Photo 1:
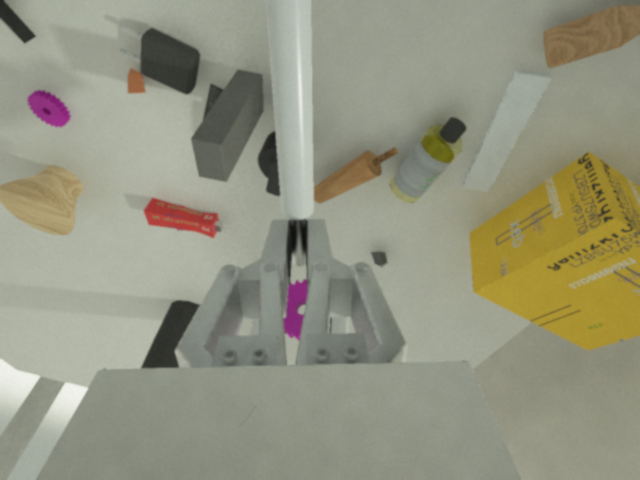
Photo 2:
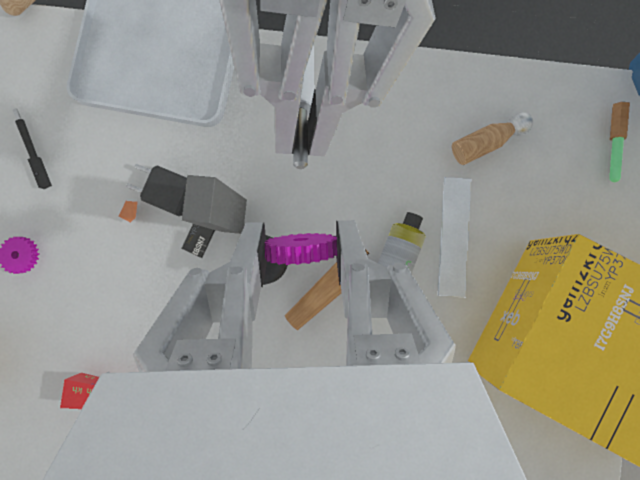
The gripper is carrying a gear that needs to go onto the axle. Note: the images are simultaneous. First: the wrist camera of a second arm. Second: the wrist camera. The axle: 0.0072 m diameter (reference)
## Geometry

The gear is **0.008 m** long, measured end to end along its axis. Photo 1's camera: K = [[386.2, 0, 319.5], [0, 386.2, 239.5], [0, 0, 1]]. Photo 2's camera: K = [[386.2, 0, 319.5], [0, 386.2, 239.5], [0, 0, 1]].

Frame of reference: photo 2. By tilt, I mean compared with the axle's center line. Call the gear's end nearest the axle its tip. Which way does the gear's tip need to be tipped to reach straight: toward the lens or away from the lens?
Away from the lens, by 26°.
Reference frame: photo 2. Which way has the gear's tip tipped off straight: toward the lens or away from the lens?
Toward the lens, by 26°.
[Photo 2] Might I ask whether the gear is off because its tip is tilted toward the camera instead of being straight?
Yes
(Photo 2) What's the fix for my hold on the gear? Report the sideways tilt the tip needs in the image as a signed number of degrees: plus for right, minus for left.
4°
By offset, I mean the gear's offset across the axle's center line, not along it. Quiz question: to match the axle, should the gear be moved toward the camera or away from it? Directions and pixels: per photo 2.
Toward it
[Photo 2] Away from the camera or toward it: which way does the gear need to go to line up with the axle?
toward
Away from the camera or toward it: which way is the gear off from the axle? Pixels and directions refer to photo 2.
away
